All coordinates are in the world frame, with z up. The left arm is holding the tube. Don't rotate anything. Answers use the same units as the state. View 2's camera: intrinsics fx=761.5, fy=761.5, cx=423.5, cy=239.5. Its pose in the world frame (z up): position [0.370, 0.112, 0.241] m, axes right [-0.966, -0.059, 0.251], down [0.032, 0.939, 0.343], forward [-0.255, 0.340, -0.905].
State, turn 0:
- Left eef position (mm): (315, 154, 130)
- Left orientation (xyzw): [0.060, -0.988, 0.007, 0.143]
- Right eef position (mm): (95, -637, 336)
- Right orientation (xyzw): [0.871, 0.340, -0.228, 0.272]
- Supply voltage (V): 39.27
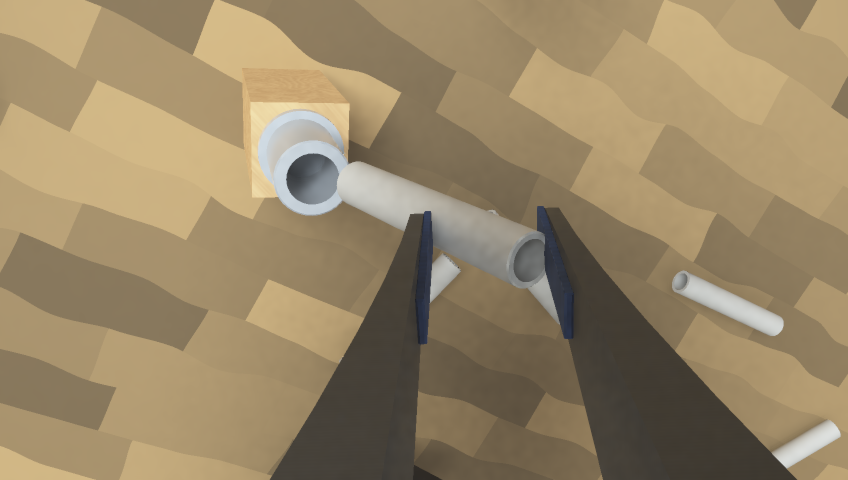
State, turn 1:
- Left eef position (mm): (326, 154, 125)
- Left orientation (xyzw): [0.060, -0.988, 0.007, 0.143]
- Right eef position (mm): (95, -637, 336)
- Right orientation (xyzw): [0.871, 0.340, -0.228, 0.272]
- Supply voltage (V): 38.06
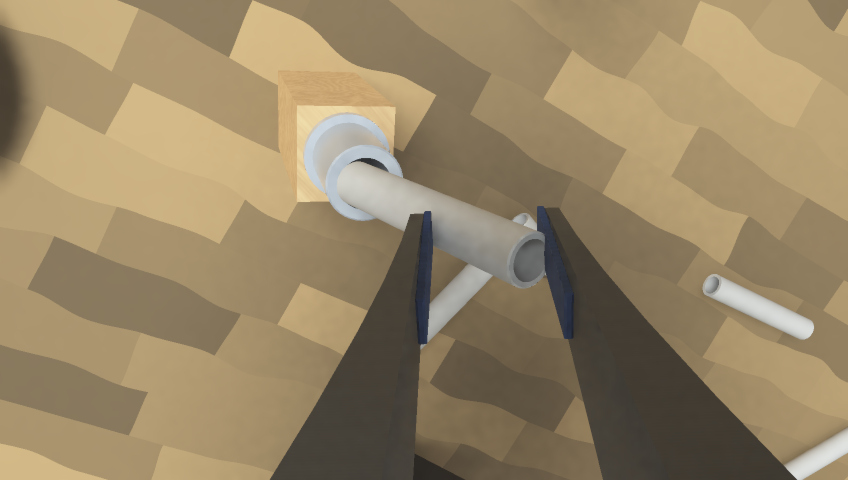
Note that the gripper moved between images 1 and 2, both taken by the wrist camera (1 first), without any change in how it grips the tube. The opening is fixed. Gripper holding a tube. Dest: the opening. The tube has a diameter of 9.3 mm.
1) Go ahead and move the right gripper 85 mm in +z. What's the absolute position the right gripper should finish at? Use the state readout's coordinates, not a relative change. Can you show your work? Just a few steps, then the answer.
Now at (95, -637, 336)
Move by (0, 0, 85)
x: 95 + 0 = 95
y: -637 + 0 = -637
z: 336 + 85 = 421
=> (95, -637, 421)
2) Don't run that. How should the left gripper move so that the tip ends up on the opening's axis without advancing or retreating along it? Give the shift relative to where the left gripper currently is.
(-3, 1, 0)
